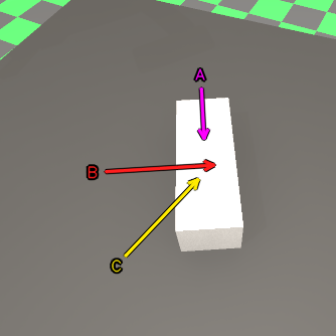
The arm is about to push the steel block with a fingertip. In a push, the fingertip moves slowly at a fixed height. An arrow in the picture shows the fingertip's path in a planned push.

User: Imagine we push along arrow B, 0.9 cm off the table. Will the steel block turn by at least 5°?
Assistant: Yes
